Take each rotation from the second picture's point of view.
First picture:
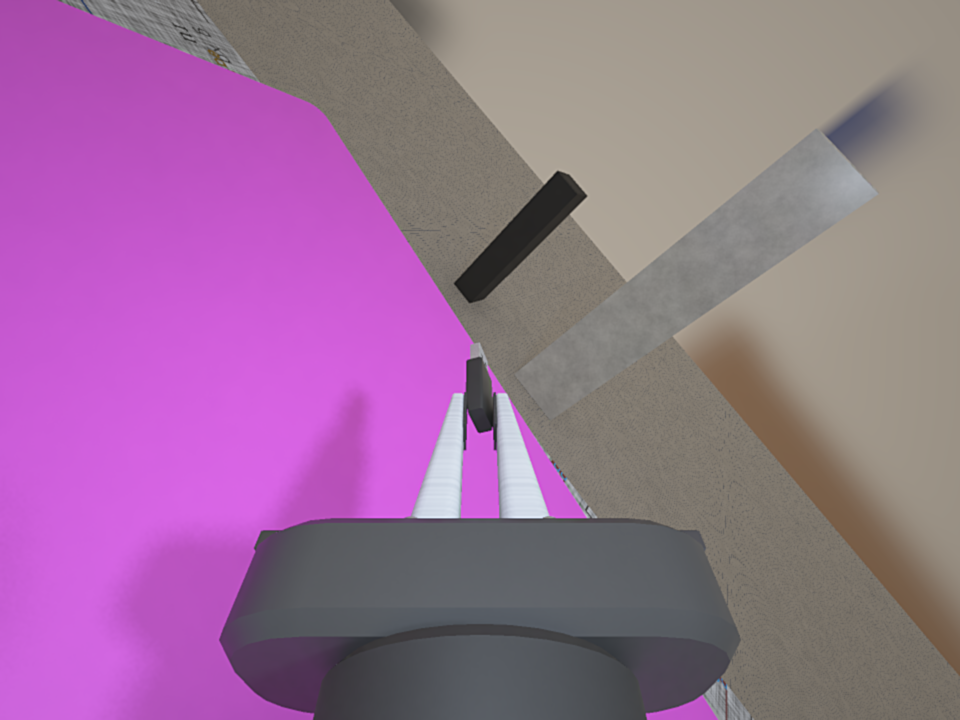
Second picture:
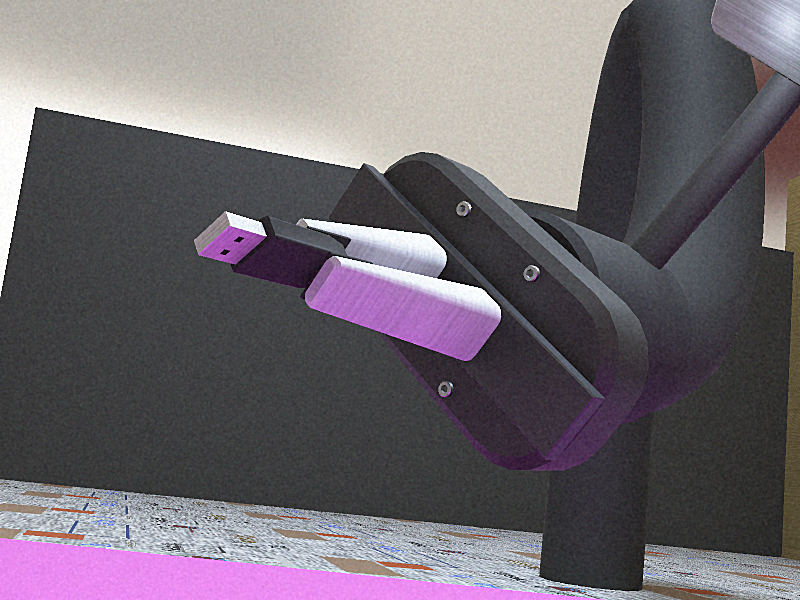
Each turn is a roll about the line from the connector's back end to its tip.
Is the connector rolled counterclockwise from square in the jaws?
no
